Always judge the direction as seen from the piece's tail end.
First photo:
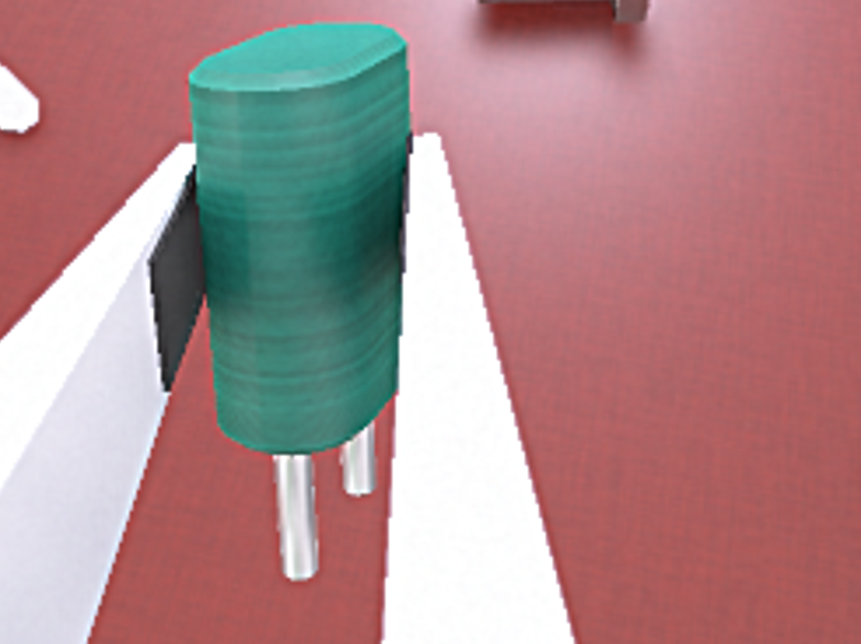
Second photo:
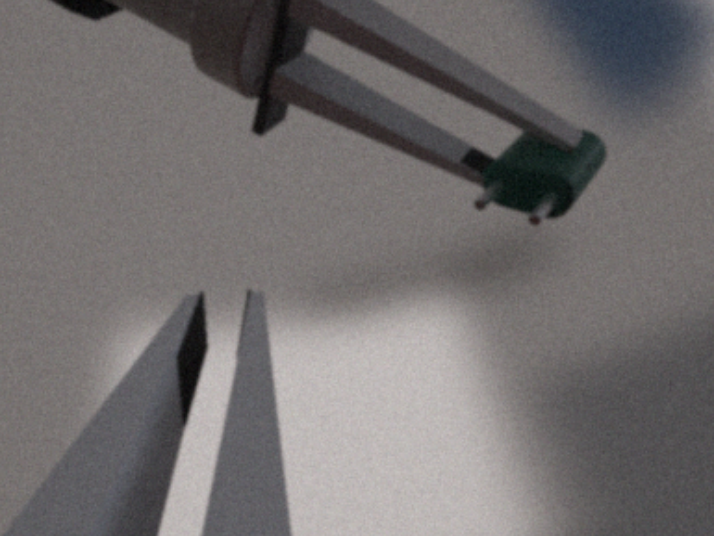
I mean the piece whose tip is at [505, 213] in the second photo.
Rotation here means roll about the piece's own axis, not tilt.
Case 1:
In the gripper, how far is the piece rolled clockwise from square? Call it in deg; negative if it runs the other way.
+18
